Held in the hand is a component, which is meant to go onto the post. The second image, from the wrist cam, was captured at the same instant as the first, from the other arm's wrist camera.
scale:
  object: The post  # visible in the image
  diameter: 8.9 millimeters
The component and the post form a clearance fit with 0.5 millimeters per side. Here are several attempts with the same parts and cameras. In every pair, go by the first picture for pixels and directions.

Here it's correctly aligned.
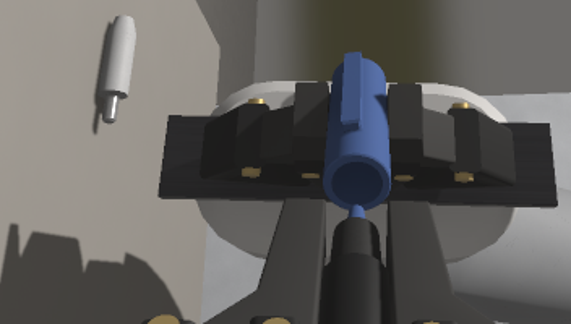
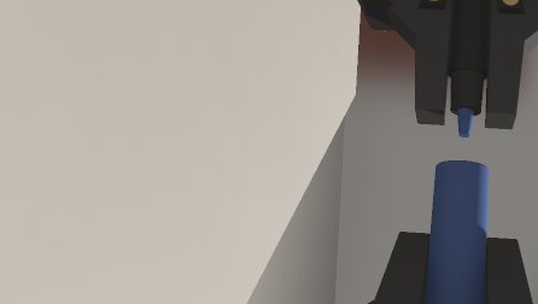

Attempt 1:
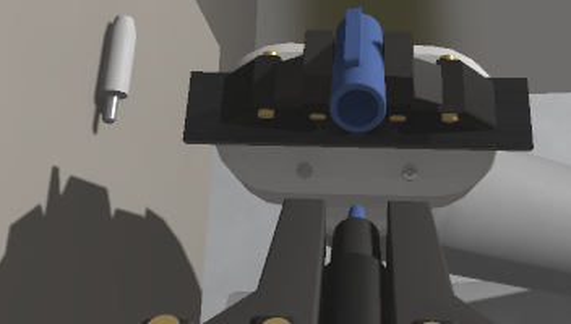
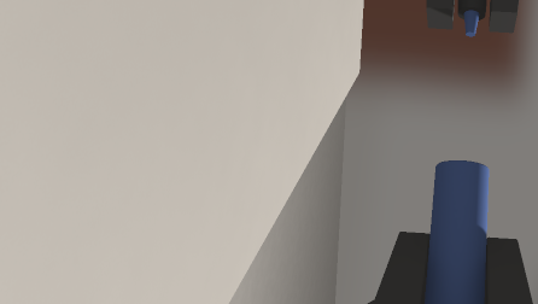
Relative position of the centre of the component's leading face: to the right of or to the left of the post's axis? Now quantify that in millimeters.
Left, 0.1 mm
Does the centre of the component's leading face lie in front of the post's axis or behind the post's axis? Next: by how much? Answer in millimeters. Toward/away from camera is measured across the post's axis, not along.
Behind, 1.6 mm
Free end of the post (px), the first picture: (356, 211)
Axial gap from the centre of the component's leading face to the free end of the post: 38.0 mm

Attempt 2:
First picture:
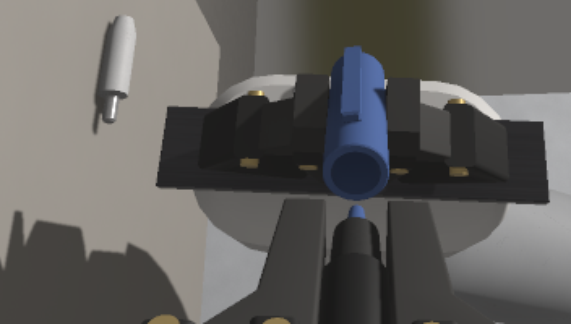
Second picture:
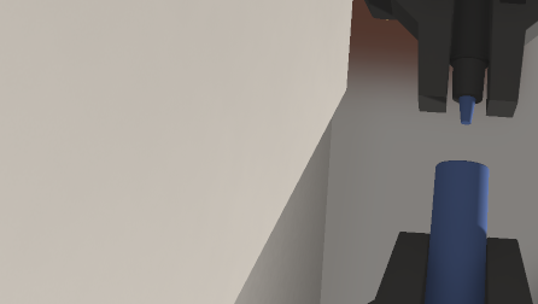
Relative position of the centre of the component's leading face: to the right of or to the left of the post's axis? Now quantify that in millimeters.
Left, 0.3 mm
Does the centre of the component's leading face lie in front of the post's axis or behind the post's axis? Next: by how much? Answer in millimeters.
Behind, 0.2 mm
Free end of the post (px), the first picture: (356, 211)
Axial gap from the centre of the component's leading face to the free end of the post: 11.4 mm

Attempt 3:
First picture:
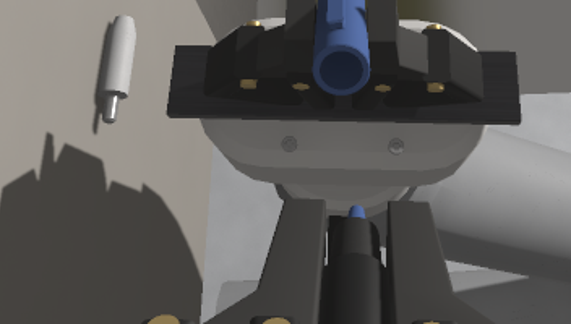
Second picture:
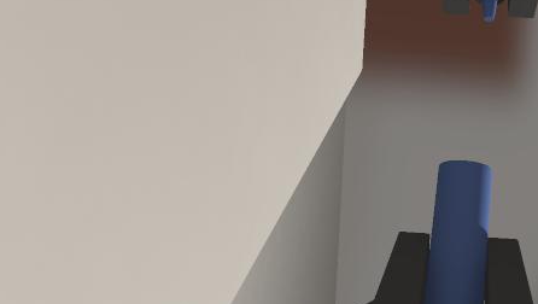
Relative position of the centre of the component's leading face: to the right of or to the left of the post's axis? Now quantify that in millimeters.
Left, 4.2 mm
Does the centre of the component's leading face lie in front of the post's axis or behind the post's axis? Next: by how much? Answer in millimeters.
In front, 8.1 mm
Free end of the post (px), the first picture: (356, 211)
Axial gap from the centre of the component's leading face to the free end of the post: 37.8 mm
